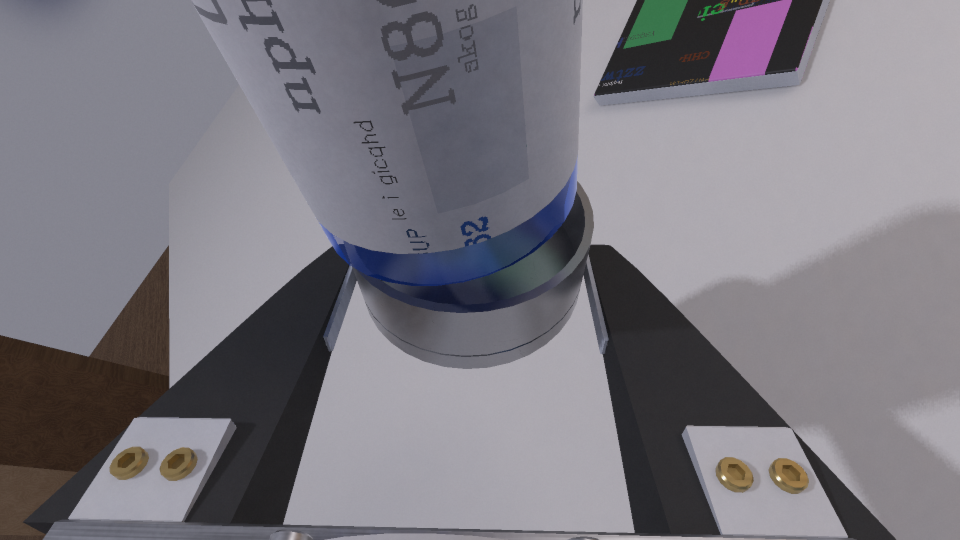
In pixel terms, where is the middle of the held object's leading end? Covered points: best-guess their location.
(449, 193)
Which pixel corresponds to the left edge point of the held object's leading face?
(338, 211)
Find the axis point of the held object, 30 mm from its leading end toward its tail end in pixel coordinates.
(415, 54)
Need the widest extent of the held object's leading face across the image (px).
232 px
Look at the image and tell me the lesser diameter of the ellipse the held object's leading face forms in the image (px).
150 px
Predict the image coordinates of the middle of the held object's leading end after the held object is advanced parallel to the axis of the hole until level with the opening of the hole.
(453, 231)
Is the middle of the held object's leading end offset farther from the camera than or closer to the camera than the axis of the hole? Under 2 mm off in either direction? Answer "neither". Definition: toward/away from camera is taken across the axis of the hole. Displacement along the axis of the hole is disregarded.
closer
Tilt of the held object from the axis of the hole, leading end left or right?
right
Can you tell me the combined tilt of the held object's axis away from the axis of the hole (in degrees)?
7°
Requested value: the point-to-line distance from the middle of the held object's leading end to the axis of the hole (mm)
7.6 mm
